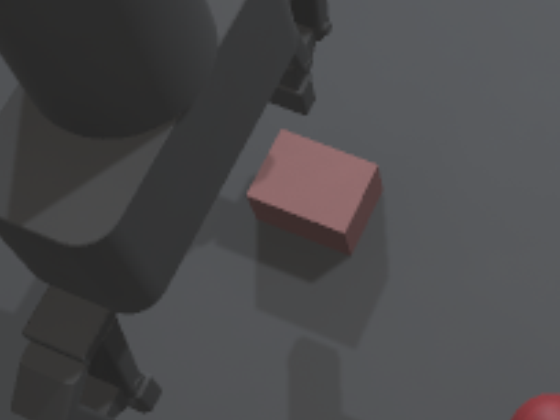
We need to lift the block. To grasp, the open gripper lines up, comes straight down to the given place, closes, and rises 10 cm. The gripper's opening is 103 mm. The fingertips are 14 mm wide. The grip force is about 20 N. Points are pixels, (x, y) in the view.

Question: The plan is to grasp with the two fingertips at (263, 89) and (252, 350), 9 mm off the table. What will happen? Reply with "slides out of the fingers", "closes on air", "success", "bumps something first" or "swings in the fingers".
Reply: slides out of the fingers
